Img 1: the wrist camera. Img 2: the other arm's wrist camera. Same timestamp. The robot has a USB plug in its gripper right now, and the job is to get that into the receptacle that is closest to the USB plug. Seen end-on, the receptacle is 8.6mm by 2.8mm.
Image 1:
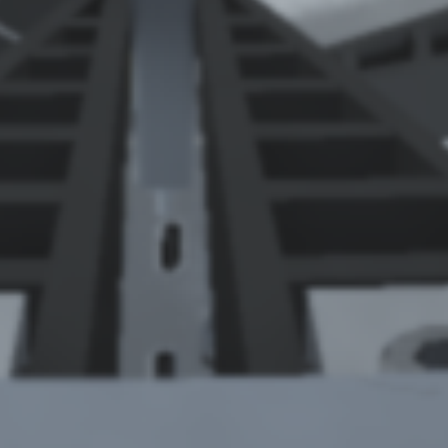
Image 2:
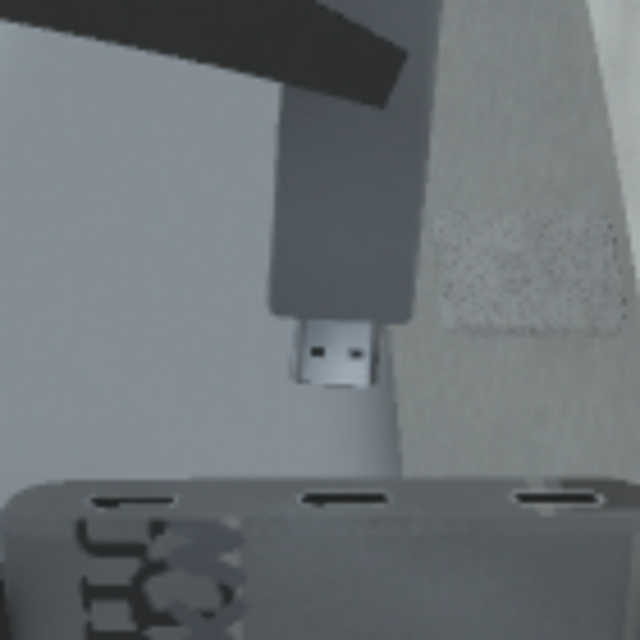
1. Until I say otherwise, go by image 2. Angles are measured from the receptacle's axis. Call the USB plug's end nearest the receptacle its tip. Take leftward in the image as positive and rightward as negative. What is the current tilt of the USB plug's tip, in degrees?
5°
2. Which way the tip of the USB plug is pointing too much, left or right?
It points too much to the left.
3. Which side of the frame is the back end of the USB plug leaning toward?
Right
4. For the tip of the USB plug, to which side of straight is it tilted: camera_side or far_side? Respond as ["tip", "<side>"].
["tip", "far_side"]
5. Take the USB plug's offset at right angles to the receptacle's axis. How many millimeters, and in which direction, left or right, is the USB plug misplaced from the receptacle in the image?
1 mm, left
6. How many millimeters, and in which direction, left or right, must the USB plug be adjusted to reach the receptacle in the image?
1 mm, right
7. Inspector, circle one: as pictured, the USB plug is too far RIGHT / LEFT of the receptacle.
Left
